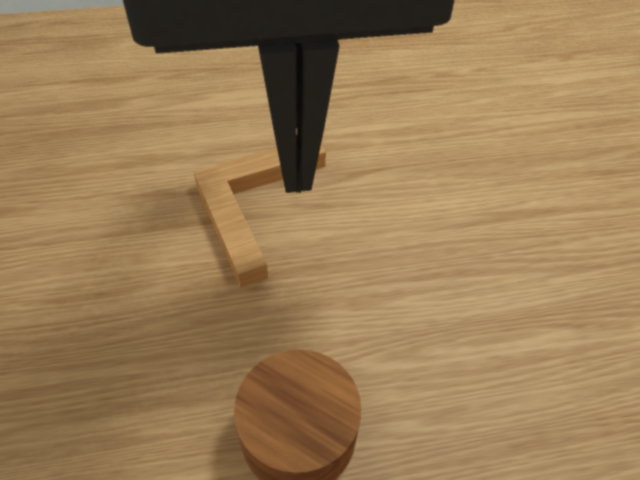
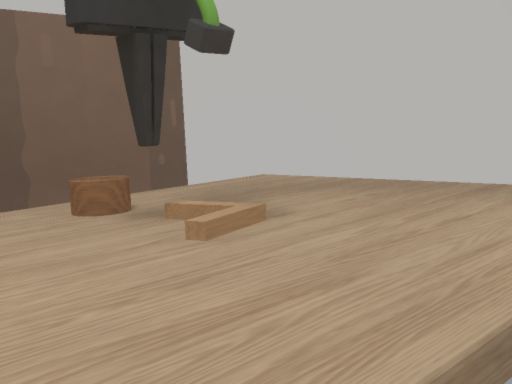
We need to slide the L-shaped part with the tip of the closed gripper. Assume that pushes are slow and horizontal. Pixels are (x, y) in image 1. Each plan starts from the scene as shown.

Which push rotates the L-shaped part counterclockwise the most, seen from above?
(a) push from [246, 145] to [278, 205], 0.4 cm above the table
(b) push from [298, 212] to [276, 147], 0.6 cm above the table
(b)

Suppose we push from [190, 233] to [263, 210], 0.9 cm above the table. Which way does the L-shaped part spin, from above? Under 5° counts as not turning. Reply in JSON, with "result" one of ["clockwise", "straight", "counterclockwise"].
{"result": "counterclockwise"}

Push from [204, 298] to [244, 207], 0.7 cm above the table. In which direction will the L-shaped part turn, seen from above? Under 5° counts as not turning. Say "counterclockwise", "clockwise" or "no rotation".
counterclockwise
